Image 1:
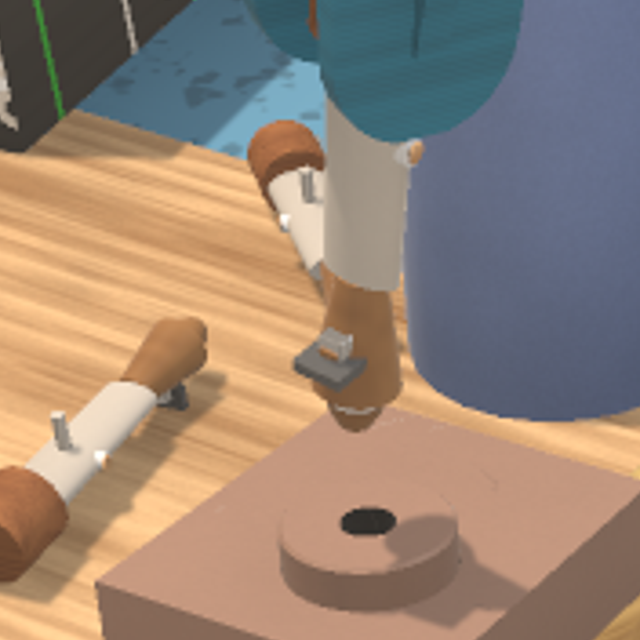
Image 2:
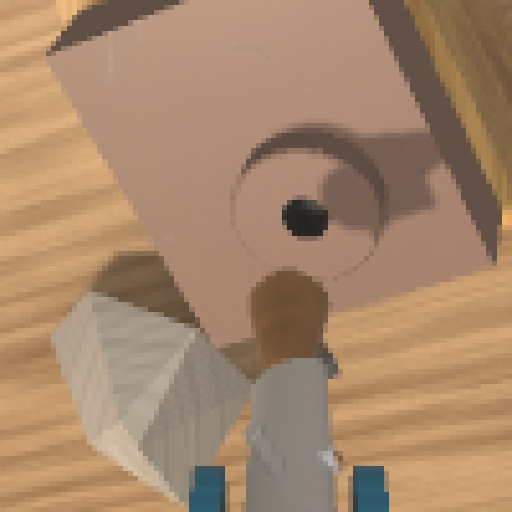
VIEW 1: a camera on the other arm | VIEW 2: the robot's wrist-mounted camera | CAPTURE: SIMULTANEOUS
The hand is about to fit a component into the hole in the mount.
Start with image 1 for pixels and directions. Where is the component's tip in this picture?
(354, 421)

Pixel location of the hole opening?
(368, 522)

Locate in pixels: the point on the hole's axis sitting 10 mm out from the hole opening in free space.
(360, 432)

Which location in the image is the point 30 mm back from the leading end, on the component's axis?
(367, 150)

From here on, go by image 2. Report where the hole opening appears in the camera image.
(305, 218)

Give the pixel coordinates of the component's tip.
(288, 280)

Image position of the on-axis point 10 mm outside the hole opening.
(288, 267)

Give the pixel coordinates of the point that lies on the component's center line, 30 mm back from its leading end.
(288, 465)

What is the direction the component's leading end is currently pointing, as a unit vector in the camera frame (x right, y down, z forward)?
[-0.02, -0.52, 0.85]

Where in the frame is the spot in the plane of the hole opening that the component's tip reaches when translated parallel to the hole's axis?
(307, 224)

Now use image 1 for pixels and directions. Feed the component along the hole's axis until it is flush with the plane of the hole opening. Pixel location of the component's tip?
(363, 525)

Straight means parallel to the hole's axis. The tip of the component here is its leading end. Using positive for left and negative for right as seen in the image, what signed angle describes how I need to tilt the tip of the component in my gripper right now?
-6°

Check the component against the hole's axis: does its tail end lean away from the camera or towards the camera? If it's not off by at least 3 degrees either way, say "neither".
Towards

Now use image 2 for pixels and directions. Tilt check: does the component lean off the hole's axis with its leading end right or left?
Left
